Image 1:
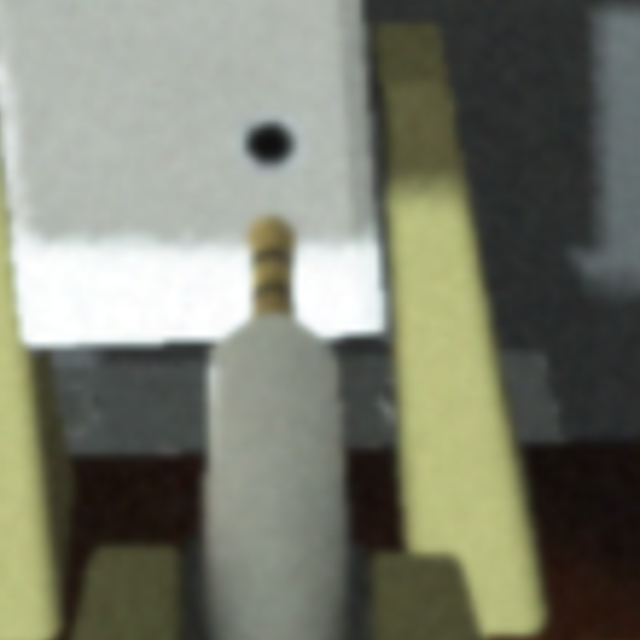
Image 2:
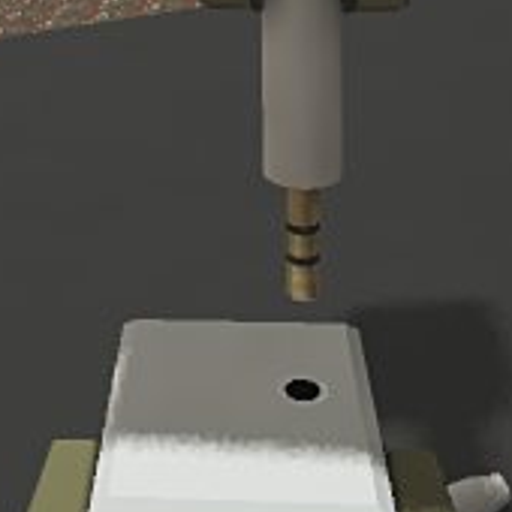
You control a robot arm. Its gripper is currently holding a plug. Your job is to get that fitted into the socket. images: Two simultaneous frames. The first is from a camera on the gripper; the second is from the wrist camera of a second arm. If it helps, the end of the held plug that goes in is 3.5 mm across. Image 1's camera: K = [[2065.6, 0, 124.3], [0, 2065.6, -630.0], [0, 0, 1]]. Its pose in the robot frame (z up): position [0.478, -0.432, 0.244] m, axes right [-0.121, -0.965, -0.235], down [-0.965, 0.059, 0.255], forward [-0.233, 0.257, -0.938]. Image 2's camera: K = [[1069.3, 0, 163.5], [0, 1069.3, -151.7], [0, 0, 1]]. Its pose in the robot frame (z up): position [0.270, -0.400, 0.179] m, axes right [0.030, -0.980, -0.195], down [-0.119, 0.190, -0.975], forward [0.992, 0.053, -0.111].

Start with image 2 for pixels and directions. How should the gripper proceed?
It's lined up and straight, so push it straight in.
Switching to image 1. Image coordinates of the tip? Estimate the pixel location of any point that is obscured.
(271, 231)
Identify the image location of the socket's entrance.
(270, 144)
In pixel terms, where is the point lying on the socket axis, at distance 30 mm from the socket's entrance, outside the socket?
(274, 426)
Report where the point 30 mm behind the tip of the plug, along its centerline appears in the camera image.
(276, 559)
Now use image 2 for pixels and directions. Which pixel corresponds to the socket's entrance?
(302, 390)
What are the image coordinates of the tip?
(302, 295)
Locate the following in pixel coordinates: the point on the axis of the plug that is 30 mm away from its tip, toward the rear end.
(302, 26)
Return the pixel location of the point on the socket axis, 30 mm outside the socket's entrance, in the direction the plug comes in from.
(302, 127)
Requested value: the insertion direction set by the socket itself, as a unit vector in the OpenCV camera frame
[0.02, 0.99, 0.12]
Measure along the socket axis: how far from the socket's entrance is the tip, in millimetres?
11 mm
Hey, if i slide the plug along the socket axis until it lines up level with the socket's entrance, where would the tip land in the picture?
(302, 389)
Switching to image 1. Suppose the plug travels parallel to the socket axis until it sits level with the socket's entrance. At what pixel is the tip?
(270, 141)
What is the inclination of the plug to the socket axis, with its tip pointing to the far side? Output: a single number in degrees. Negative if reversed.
0
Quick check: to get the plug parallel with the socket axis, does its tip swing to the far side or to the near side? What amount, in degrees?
0°
